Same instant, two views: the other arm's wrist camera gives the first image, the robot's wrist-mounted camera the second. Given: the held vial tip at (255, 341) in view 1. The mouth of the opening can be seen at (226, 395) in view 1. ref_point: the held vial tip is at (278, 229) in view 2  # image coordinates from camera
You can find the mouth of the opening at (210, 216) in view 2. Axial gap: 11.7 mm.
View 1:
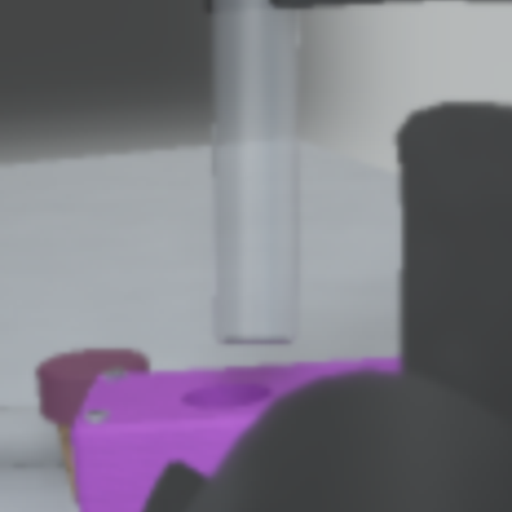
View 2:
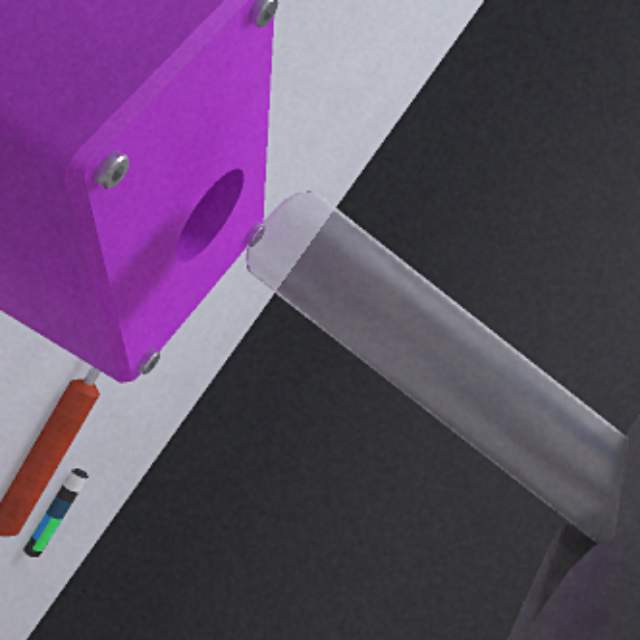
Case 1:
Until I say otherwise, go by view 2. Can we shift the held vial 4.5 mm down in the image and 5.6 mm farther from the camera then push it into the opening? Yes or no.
No. Swing the held vial's back end 5 deg up in the image and 6 deg farther from the camera, pivoting on its tip. Then make that move, and guide it straight in.
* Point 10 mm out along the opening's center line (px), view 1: (223, 349)
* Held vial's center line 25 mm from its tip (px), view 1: (255, 219)
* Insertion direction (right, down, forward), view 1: [0.05, 0.98, 0.19]
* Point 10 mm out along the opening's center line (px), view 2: (262, 249)
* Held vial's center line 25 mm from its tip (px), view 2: (397, 322)
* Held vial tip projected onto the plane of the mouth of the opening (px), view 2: (216, 189)
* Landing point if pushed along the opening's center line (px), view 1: (259, 396)

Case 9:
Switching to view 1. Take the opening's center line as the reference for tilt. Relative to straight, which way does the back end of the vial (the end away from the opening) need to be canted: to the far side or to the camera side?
Camera side

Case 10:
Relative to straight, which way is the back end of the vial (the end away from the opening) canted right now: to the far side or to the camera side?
Far side

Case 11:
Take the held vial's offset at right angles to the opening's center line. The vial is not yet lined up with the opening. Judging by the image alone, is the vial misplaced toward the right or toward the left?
Toward the right

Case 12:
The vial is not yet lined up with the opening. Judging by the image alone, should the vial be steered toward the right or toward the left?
Toward the left
